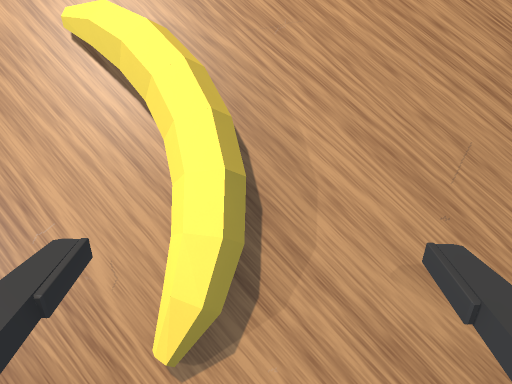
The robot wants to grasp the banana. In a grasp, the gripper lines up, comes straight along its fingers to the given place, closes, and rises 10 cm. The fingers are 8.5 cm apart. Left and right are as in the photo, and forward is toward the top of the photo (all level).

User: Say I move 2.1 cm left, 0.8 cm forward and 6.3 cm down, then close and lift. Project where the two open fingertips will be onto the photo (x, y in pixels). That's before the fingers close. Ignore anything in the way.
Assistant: (111, 243) and (306, 246)

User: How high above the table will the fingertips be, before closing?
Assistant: 1.0 cm

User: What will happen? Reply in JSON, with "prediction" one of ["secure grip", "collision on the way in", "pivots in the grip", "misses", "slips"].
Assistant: {"prediction": "secure grip"}

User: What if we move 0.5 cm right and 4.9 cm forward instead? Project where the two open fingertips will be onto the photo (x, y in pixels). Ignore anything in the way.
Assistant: (129, 77) and (421, 80)

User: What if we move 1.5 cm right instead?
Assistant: (151, 247) and (484, 251)

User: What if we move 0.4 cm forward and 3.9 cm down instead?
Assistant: (141, 245) and (373, 249)
